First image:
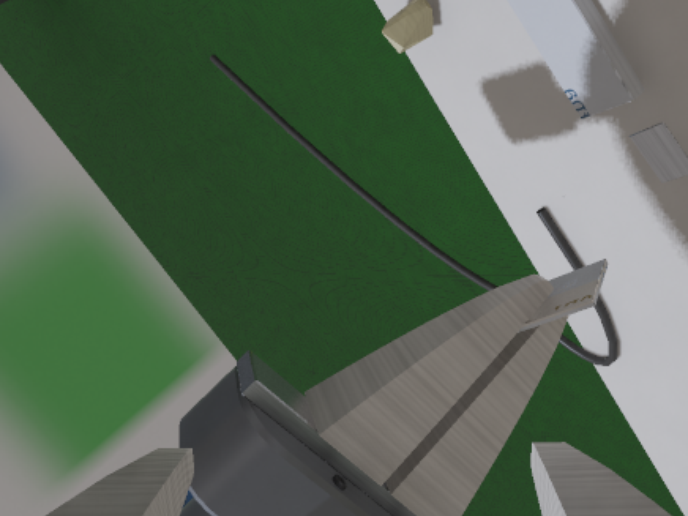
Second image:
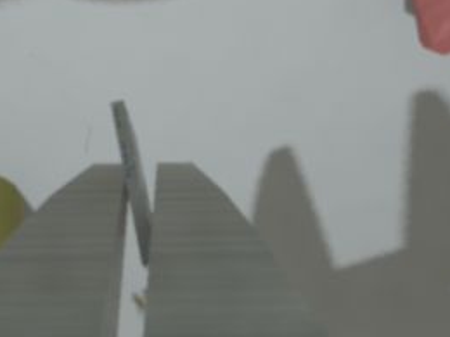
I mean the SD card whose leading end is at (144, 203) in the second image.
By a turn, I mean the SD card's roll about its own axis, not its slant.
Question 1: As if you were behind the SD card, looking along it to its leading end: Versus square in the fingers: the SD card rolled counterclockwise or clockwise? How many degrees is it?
12° counterclockwise
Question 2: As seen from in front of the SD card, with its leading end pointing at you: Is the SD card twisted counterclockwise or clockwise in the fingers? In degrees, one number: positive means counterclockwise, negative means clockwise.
-12
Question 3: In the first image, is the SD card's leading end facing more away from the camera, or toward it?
Toward
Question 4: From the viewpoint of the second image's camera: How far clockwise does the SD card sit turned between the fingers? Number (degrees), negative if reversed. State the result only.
-12
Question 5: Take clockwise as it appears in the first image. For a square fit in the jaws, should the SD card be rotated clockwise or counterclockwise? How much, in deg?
12° counterclockwise
